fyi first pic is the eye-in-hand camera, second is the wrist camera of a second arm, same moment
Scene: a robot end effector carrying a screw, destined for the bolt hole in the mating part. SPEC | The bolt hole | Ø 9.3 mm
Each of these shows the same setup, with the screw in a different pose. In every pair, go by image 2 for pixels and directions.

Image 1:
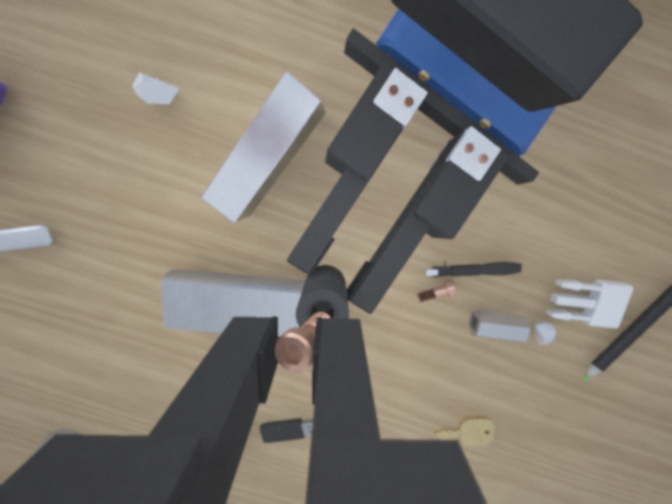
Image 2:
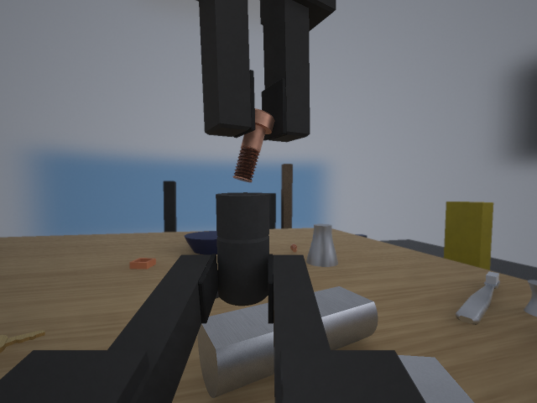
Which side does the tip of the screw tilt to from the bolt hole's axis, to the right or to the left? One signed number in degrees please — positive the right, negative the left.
-16
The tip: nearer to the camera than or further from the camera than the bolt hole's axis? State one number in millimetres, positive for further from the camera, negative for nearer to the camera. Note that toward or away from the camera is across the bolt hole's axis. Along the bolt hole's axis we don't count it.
0.3
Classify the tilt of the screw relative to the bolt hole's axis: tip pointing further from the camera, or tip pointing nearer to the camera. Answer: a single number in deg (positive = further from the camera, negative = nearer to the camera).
-6
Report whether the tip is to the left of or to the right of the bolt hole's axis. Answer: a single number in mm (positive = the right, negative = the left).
-0.1

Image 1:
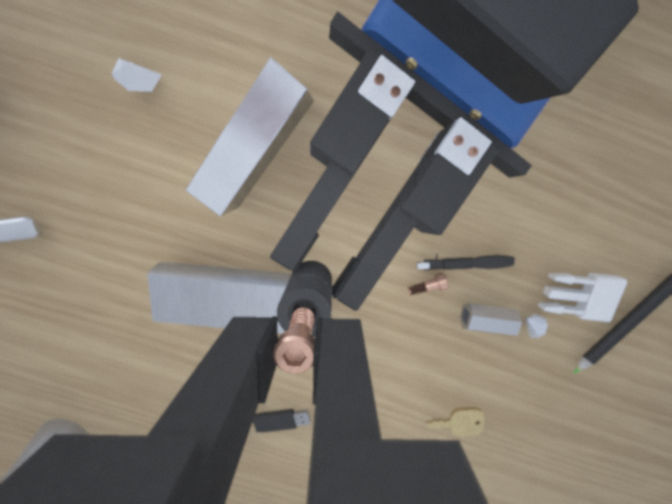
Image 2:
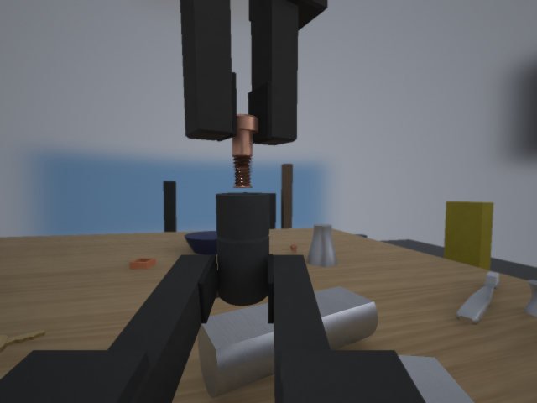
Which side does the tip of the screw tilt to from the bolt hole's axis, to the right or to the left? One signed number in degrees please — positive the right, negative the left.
0
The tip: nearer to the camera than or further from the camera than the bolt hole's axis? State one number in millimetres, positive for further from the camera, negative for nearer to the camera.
0.0
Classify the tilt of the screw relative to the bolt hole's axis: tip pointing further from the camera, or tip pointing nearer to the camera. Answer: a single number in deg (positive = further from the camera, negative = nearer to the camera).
0
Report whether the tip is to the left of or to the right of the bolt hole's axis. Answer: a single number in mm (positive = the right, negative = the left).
0.0
